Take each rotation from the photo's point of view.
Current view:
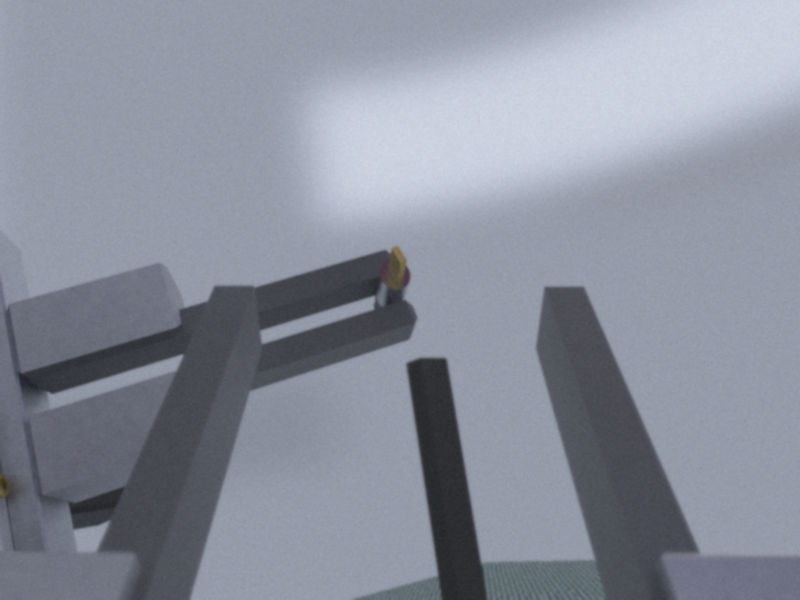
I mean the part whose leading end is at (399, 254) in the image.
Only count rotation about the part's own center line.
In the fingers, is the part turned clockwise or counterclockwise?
counterclockwise
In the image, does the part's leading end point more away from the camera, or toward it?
toward
